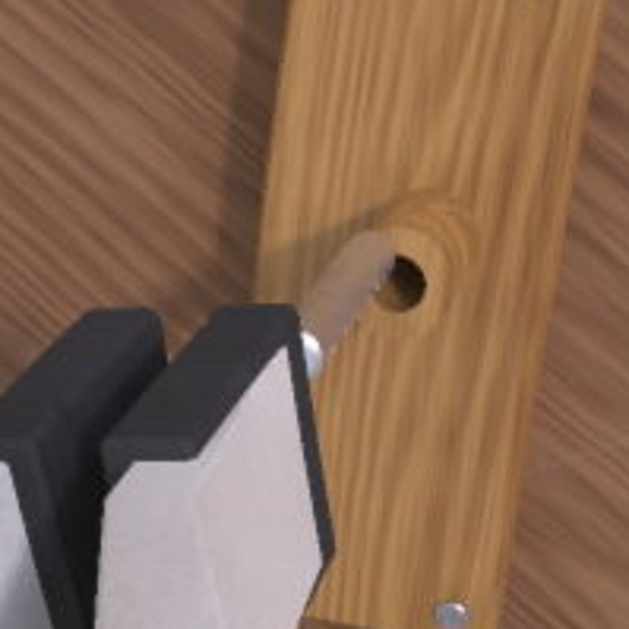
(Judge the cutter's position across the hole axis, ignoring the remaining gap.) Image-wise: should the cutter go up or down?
Down
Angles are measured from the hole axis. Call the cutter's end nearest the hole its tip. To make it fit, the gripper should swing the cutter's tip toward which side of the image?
Left
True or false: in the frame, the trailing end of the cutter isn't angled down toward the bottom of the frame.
False
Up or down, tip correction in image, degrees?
Down 4°
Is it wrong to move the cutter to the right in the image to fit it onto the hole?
No
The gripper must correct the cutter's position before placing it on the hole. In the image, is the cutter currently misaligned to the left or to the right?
To the left
